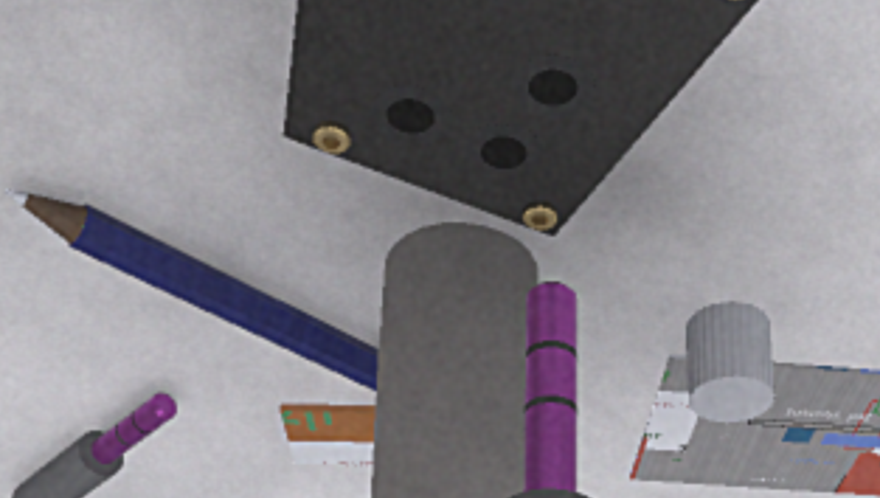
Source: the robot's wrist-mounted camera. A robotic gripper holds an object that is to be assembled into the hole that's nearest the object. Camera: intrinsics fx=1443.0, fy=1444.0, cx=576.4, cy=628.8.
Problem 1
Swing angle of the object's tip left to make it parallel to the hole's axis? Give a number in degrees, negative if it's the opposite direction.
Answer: 0

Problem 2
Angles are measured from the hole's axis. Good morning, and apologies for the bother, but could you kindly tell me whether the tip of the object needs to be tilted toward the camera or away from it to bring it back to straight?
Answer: Away

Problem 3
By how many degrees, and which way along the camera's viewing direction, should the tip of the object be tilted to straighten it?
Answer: 4° away from the camera

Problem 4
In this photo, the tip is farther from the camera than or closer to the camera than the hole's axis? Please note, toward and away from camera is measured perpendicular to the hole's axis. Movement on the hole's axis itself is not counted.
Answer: closer

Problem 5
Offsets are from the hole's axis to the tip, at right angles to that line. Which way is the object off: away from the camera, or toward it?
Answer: toward

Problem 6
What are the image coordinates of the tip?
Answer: (551,291)

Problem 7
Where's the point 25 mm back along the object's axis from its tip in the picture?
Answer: (550,471)

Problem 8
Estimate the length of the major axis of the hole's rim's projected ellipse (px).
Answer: 49 px

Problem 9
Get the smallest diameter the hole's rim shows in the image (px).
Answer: 36 px

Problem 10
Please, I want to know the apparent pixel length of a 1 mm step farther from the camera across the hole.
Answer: 5.4

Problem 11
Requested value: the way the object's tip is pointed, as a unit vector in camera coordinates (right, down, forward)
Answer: [0.00, -0.94, 0.34]

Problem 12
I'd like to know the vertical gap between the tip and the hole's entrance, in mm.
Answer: 36 mm

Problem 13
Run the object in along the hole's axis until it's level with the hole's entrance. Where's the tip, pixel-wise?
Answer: (553,74)

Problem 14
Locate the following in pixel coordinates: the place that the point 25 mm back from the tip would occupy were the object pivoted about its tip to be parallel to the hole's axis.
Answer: (550,465)
